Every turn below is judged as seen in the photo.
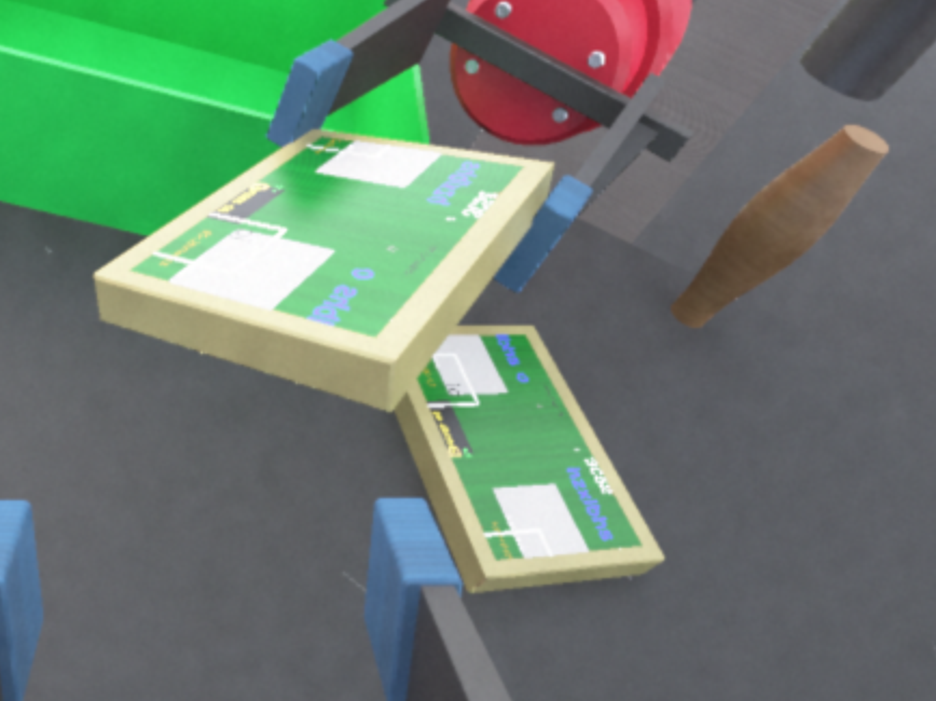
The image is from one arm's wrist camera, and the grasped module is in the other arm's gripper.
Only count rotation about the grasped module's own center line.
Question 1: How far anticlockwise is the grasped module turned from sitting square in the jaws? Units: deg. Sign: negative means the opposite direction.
23
